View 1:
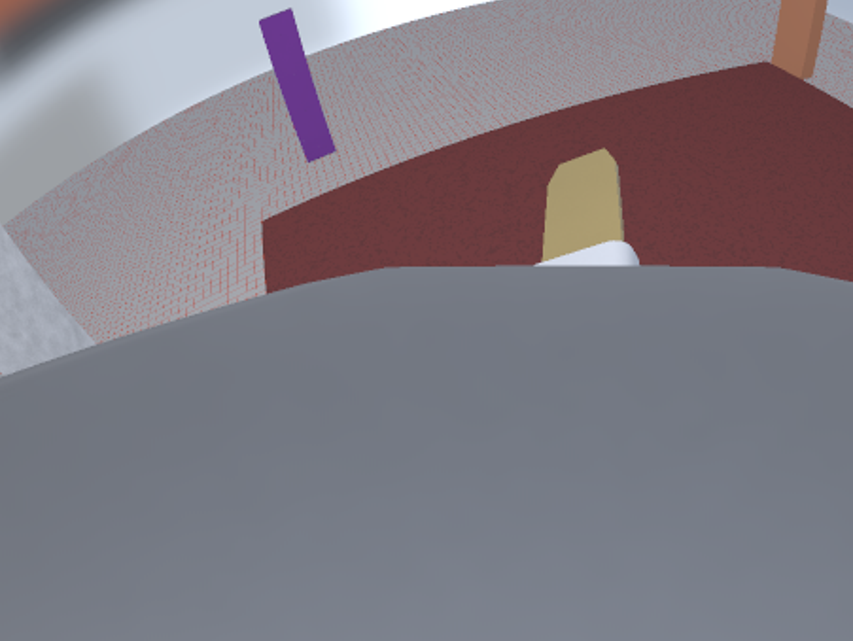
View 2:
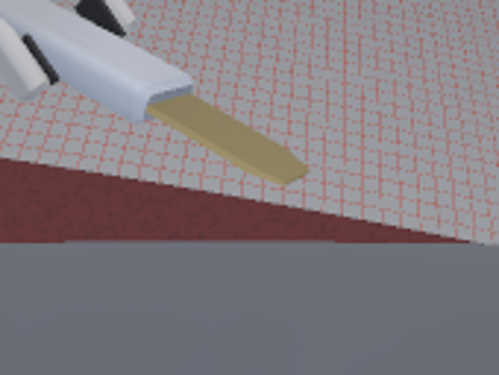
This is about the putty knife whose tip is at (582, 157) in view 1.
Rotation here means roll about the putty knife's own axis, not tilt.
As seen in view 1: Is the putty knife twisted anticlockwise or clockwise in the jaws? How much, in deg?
24.4 degrees anticlockwise

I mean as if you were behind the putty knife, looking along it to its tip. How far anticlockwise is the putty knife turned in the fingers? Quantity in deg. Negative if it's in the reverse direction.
24.4
